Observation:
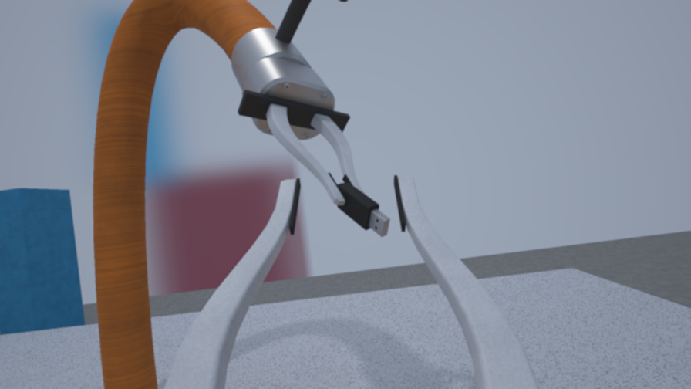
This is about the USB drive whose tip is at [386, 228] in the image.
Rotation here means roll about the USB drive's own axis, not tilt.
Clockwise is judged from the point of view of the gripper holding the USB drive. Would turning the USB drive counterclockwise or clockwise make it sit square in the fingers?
counterclockwise
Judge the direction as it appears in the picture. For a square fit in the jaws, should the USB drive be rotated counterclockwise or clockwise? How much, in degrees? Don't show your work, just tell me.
16° clockwise
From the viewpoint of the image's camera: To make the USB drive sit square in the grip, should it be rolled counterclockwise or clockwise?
clockwise
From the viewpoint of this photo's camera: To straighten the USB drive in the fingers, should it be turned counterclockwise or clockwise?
clockwise
